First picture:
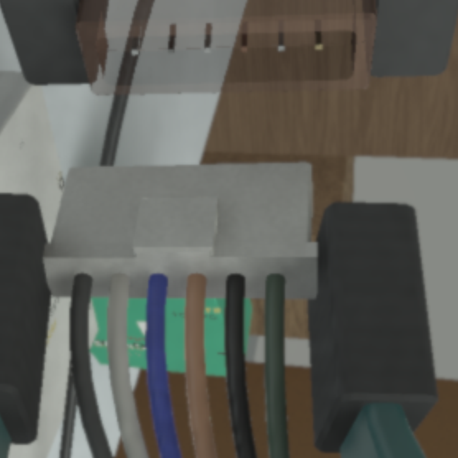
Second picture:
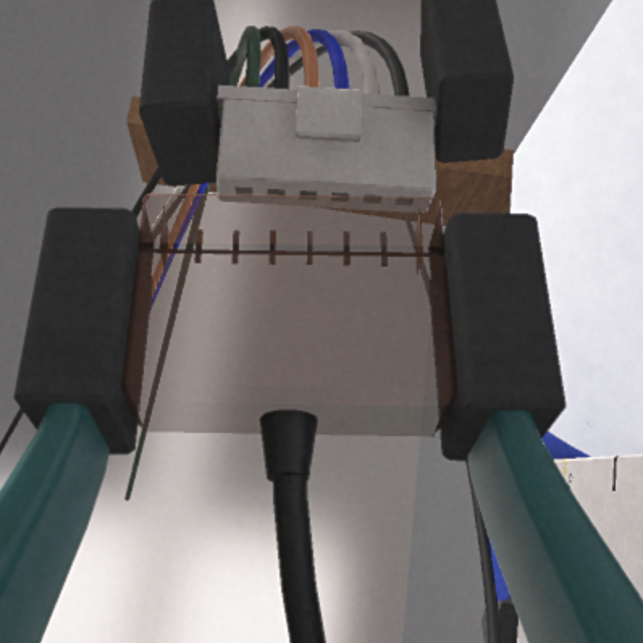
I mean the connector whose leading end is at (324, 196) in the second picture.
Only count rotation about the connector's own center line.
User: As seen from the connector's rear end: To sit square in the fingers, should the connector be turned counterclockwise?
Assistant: no
